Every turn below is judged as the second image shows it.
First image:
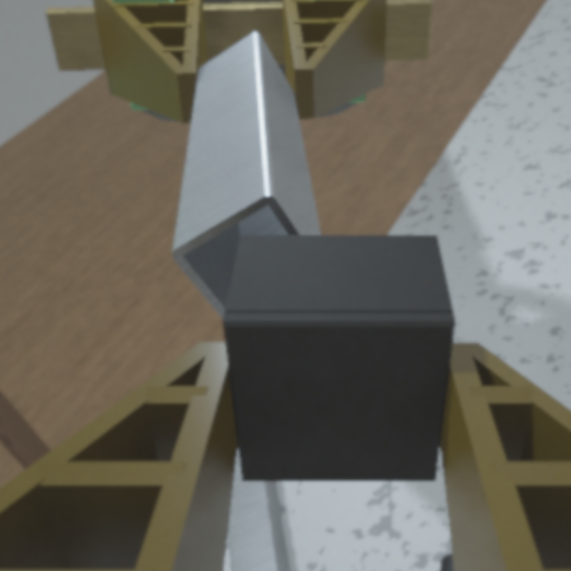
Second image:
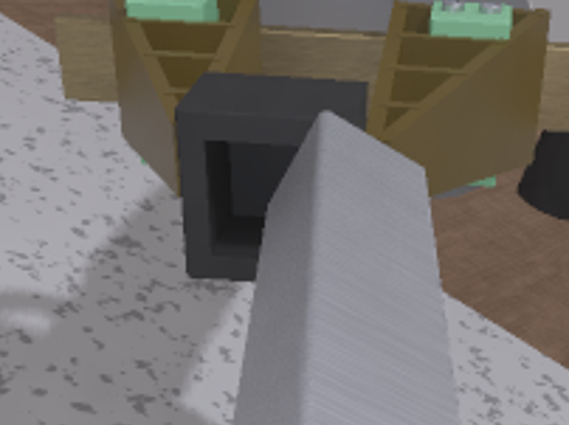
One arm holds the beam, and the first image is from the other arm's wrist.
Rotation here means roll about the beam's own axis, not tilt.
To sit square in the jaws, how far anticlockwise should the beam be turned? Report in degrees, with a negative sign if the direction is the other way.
+29
